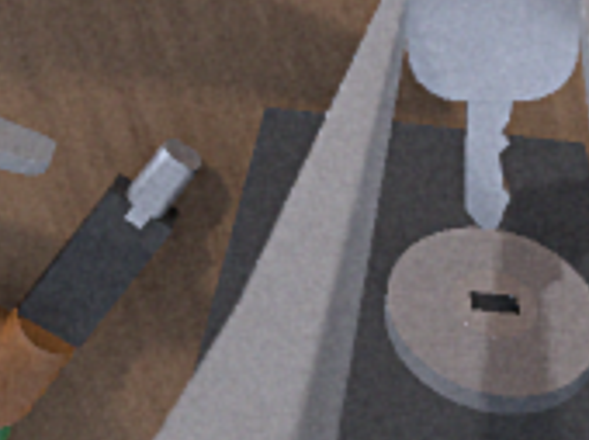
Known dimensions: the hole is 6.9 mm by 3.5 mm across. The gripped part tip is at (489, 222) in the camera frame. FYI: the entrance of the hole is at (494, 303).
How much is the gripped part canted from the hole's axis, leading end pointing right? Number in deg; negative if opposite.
8.0

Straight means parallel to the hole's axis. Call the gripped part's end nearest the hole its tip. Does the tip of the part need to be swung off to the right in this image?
No.

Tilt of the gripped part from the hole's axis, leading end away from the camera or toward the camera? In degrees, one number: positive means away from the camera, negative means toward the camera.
1.5

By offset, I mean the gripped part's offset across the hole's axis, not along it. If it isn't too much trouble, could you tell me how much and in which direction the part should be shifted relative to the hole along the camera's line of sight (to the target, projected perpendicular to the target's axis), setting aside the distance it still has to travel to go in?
7.7 mm away from the camera

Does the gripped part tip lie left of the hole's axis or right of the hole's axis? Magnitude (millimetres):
left, 2.7 mm

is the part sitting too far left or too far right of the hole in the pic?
too far left
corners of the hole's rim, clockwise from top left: (469, 291), (517, 296), (520, 315), (471, 310)
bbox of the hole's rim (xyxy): [469, 291, 520, 315]
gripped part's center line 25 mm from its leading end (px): (492, 44)
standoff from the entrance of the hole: 17.7 mm
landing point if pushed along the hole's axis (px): (467, 340)
